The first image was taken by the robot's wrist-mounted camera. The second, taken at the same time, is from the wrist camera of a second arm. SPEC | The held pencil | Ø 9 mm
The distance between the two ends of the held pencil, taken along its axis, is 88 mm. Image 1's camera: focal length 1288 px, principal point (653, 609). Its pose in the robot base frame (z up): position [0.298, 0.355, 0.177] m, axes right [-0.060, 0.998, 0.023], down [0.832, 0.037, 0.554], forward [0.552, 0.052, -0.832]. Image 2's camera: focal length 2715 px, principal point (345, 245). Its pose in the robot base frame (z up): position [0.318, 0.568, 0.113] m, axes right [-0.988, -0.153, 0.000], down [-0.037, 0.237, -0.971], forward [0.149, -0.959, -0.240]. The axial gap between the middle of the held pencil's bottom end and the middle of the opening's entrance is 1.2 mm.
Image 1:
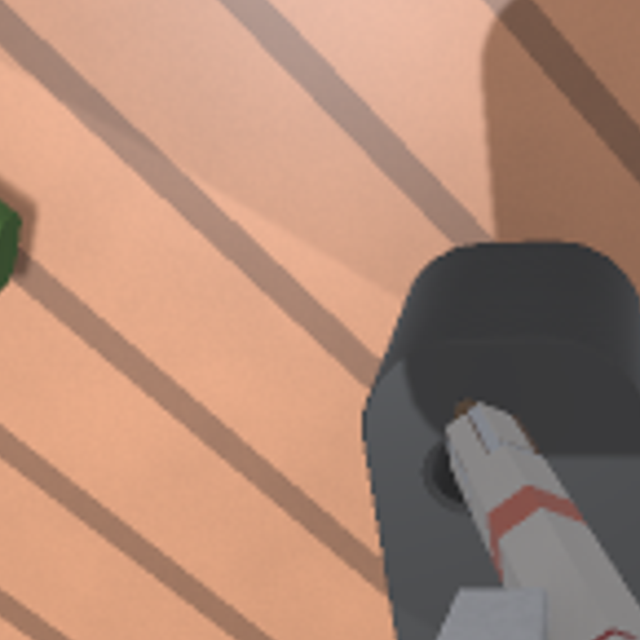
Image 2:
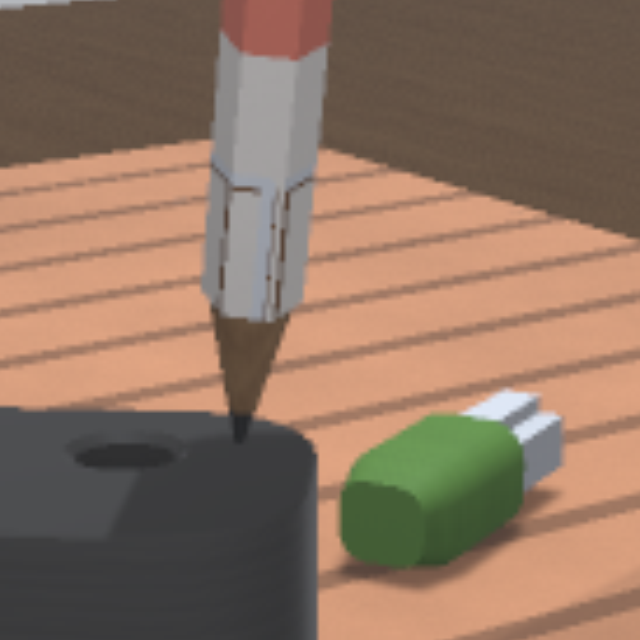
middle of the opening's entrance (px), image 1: (469, 475)
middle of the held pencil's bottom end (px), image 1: (462, 401)
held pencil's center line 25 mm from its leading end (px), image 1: (500, 473)
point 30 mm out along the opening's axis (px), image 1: (441, 610)
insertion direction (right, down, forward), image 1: [-0.02, -0.55, 0.83]
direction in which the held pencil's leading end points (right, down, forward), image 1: [-0.28, -0.43, 0.86]
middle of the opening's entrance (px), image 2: (125, 449)
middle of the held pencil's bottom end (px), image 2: (239, 440)
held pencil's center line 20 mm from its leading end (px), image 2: (256, 248)
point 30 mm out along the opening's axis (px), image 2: (118, 123)
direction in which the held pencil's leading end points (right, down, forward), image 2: [-0.09, 0.86, 0.49]
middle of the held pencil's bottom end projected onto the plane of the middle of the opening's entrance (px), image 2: (239, 453)
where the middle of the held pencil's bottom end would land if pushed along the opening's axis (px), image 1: (463, 397)
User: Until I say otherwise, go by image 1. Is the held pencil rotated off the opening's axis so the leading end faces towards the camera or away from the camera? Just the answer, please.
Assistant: away
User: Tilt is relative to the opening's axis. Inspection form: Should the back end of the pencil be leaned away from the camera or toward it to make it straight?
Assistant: The back end should be leaned 11° away from the camera.
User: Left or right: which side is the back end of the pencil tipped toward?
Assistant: Right
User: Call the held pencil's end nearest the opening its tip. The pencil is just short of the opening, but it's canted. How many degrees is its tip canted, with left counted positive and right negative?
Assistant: +13°
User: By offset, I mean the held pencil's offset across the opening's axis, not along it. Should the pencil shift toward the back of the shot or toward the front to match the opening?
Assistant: Toward the back
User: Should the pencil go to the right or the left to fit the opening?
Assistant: It should go to the right.
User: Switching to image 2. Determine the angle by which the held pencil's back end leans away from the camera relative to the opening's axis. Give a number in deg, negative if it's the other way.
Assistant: -16
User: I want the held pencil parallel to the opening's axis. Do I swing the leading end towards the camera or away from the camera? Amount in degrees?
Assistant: 16° towards
